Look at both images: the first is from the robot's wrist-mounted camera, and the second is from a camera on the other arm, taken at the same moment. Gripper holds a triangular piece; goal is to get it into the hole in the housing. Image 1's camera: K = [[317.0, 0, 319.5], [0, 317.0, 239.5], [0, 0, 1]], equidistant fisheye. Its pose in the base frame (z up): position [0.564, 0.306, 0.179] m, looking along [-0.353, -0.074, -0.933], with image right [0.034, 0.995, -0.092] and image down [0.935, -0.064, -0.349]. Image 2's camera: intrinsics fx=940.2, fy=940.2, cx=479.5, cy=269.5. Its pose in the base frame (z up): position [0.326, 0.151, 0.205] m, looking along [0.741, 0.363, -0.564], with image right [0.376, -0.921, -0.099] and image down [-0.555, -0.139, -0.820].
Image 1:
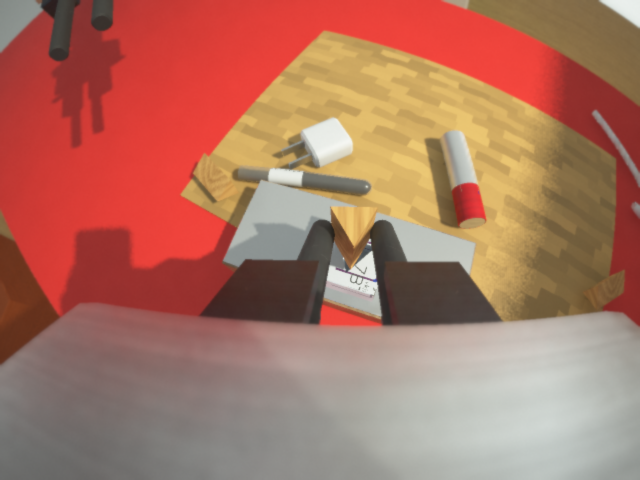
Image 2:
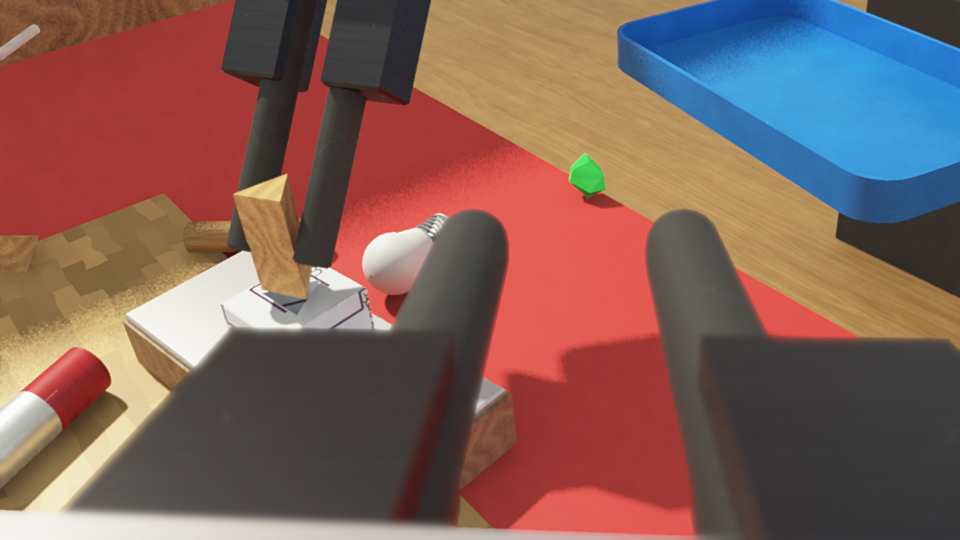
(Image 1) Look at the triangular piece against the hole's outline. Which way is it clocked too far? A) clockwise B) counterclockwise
B
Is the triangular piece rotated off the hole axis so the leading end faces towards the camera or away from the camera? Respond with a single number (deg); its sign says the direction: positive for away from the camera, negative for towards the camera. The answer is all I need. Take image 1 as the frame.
0.7
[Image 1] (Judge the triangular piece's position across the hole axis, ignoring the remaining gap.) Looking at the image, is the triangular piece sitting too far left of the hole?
Yes
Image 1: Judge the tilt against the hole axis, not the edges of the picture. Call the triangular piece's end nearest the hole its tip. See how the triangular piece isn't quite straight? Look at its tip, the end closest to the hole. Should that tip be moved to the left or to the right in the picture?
Right
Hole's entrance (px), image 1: [353, 251]
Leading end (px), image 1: [350, 249]
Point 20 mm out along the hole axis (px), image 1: [353, 236]
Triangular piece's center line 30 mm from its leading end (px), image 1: [353, 223]
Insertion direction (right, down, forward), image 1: [0.09, 0.35, 0.93]
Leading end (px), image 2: [293, 285]
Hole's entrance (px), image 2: [293, 295]
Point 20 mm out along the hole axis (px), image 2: [278, 242]
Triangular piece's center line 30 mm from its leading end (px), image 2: [270, 201]
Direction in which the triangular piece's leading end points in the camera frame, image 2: [0.12, 0.83, 0.54]
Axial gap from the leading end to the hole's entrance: 4.1 mm
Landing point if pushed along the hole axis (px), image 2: [296, 296]
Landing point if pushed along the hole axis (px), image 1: [350, 251]
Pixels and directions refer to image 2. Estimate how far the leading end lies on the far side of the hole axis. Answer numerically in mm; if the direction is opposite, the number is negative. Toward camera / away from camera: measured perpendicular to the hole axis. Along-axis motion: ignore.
-0.7
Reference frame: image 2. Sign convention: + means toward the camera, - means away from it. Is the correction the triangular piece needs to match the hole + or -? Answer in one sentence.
The correction is -.
